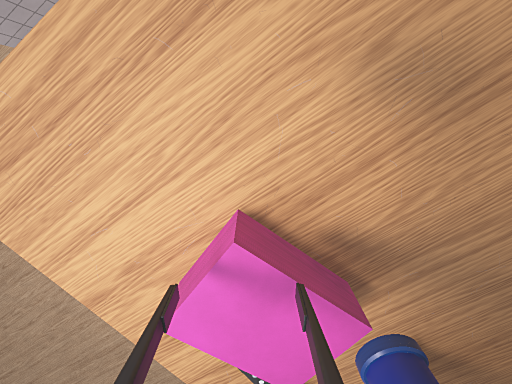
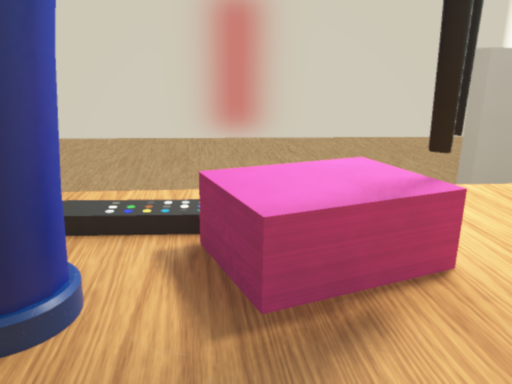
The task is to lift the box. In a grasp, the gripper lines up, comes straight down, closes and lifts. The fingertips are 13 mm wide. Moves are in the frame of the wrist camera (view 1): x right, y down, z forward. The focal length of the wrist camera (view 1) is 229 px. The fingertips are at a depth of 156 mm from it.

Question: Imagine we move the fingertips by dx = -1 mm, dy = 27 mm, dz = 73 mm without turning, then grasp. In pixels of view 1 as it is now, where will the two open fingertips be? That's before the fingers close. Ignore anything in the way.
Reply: (202, 285) and (281, 285)

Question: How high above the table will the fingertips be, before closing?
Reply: 35 mm

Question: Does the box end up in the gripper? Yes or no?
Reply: No

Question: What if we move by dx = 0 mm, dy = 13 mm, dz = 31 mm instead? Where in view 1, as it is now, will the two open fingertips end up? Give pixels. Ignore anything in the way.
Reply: (191, 290) and (288, 289)

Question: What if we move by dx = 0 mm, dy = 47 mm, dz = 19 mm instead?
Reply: (187, 341) and (291, 340)
